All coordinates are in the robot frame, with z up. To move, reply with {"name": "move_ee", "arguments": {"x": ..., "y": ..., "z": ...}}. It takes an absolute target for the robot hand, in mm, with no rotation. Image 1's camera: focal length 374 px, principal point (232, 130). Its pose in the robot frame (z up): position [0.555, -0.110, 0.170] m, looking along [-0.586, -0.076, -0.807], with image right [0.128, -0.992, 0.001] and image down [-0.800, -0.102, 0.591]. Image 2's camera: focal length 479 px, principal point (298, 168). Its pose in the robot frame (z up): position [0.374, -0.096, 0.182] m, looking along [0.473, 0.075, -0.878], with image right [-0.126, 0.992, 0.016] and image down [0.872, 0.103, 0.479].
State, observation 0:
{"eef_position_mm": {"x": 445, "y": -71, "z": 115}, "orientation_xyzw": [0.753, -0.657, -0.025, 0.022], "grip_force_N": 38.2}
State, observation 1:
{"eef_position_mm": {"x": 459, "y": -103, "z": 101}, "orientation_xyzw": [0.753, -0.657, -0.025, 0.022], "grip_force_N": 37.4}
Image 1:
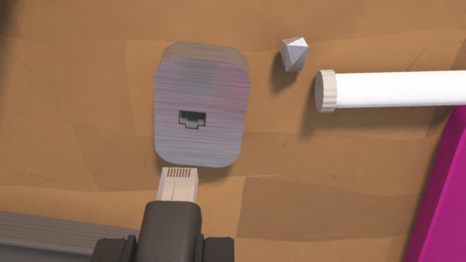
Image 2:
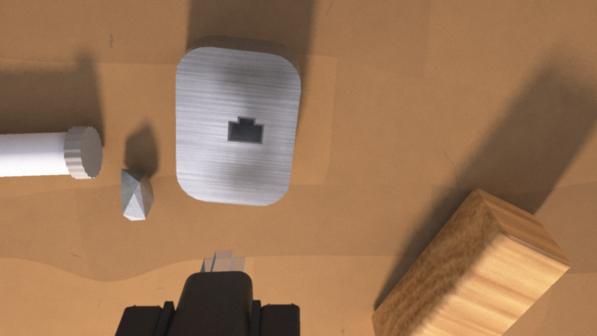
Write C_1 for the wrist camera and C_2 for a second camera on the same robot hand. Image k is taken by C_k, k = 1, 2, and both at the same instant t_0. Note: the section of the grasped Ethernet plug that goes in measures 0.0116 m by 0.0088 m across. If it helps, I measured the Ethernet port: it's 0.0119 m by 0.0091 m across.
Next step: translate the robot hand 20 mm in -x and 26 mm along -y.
{"name": "move_ee", "arguments": {"x": 439, "y": -129, "z": 101}}

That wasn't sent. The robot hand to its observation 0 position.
{"name": "move_ee", "arguments": {"x": 445, "y": -71, "z": 115}}

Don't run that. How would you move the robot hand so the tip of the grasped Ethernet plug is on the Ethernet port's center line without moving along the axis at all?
{"name": "move_ee", "arguments": {"x": 443, "y": -103, "z": 101}}
